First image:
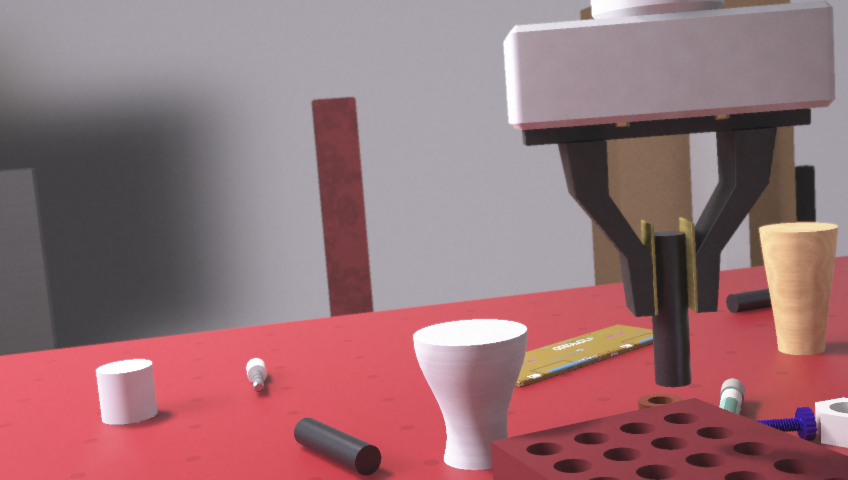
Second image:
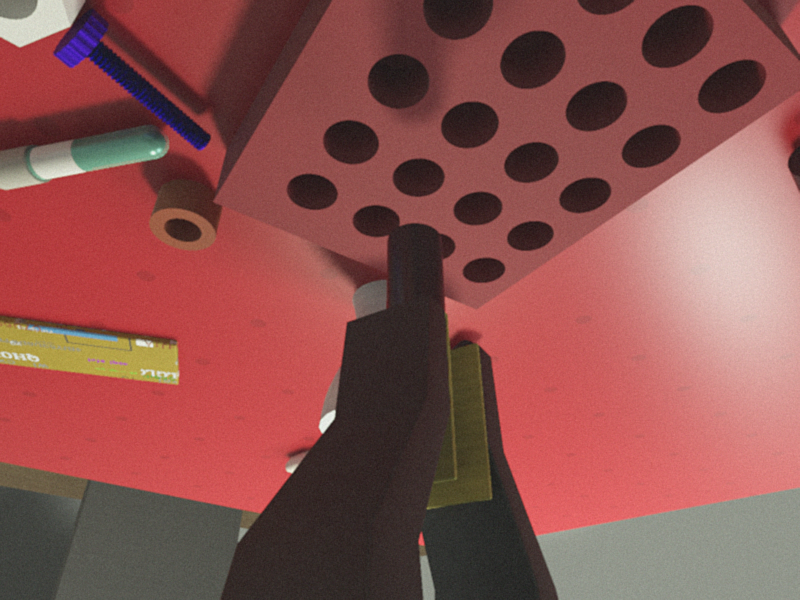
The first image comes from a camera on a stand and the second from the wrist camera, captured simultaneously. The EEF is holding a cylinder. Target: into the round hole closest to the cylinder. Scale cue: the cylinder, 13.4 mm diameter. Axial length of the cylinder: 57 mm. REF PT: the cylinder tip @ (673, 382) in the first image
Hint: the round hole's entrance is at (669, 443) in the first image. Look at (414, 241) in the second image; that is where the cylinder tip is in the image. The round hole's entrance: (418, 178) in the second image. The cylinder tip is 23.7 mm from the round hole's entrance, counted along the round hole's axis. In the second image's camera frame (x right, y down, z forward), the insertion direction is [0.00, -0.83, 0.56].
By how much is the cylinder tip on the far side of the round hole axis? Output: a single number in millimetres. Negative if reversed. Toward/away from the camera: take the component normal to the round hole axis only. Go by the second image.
-2
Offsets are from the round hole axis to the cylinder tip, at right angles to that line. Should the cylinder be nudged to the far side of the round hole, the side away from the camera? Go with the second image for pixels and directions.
Yes
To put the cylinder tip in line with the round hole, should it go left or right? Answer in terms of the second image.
Right
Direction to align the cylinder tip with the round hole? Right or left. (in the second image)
Right
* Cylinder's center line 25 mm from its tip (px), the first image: (670, 317)
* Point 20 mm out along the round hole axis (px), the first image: (667, 392)
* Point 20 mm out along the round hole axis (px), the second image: (420, 234)
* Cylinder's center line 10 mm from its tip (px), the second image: (415, 274)
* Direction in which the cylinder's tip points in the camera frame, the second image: [0.00, -0.83, 0.56]
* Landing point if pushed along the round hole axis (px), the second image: (413, 173)
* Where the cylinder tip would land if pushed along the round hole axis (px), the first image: (675, 442)
